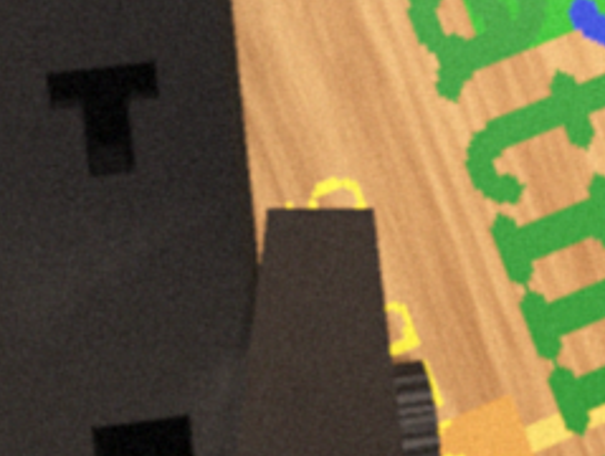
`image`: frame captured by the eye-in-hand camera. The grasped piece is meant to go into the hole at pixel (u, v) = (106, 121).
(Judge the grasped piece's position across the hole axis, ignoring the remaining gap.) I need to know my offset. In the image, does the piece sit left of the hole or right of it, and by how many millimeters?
Right of it, 19.6 mm
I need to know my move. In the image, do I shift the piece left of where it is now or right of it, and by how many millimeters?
Left of it, 19.6 mm
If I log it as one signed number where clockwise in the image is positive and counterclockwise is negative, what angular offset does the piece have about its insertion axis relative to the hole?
5°
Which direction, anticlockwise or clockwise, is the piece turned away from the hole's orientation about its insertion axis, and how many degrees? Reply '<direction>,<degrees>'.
clockwise,5
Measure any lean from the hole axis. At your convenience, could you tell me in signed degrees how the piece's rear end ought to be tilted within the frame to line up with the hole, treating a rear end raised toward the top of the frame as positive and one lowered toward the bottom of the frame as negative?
+4°
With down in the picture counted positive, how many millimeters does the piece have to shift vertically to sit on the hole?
-12.0 mm
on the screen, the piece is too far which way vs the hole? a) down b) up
a
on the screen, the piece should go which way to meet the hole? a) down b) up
b
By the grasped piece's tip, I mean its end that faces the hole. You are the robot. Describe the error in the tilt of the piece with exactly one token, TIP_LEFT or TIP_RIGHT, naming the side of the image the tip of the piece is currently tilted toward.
TIP_RIGHT
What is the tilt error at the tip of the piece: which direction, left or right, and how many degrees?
Right, 6°
